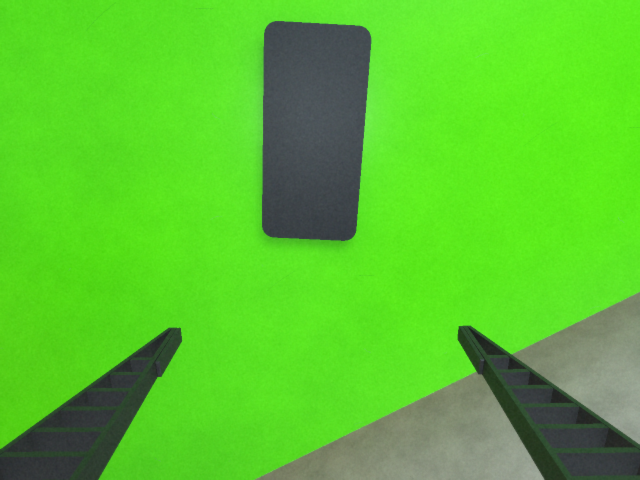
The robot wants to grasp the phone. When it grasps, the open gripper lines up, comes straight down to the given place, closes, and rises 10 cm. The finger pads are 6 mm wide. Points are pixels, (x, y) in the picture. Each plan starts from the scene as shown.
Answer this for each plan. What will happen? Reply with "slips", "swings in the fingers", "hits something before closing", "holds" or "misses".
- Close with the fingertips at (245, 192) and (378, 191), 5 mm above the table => holds
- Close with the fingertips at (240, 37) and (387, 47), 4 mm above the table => holds
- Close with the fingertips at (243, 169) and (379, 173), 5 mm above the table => holds
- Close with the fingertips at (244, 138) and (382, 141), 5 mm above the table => holds
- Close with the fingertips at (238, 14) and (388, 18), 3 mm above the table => misses
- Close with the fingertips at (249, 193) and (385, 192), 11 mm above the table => misses
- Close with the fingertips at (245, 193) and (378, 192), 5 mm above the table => holds
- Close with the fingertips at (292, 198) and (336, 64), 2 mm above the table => hits something before closing
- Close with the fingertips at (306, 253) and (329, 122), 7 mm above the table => hits something before closing
